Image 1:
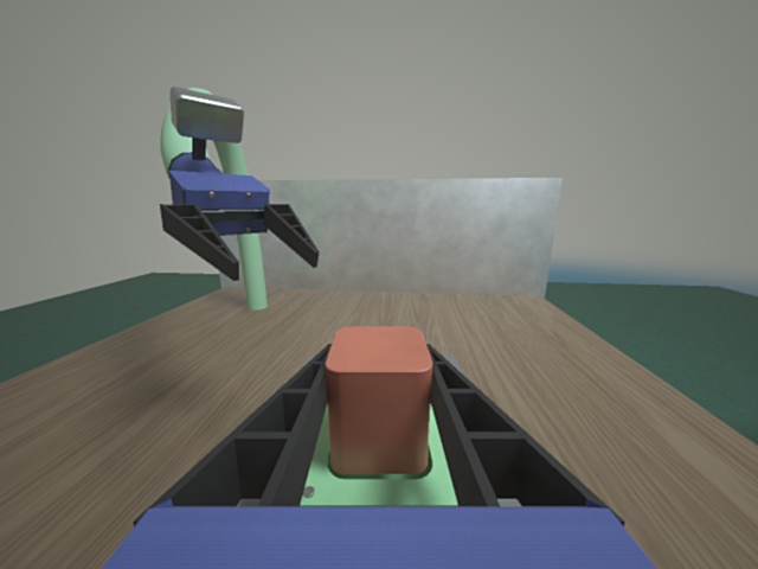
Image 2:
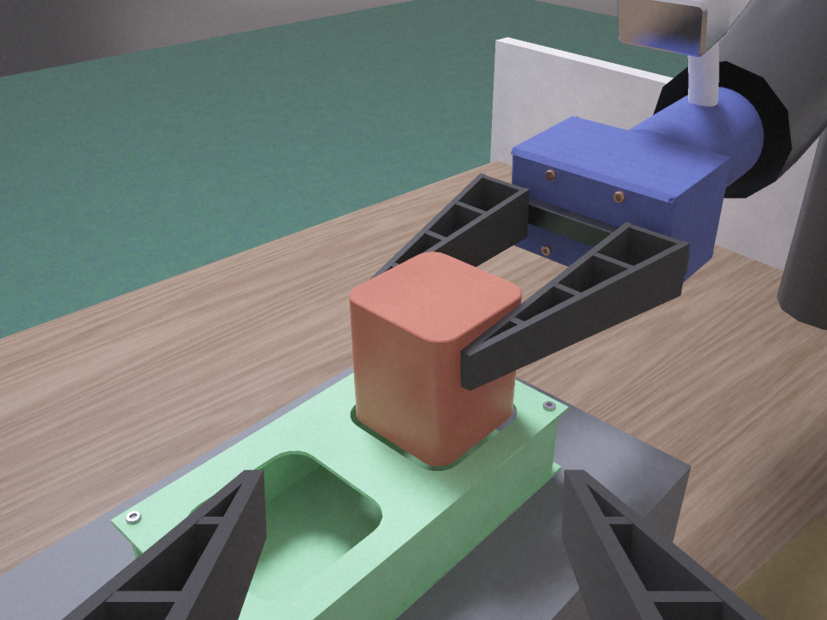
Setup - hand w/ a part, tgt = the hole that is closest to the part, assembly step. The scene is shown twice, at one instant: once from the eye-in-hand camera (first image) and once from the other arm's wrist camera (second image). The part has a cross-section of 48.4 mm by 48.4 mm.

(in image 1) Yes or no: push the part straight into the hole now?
Yes. It's lined up and straight, so push it straight in.
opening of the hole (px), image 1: (380, 436)
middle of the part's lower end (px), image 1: (379, 436)
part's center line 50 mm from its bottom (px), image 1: (378, 354)
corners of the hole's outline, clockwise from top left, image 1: (338, 405), (420, 405), (436, 479), (323, 479)
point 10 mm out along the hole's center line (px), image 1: (380, 421)
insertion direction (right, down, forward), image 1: [0.00, 0.97, 0.26]
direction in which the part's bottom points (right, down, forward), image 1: [0.00, 0.97, 0.26]
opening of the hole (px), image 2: (433, 412)
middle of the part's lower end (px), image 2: (434, 412)
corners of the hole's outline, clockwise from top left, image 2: (339, 414), (429, 356), (527, 409), (439, 479)
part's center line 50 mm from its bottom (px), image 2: (435, 305)
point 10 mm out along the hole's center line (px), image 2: (433, 392)
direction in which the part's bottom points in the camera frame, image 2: [0.01, 0.84, 0.54]
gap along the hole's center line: 0.2 mm
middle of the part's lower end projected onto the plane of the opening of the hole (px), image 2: (434, 412)
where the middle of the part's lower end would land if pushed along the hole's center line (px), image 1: (379, 436)
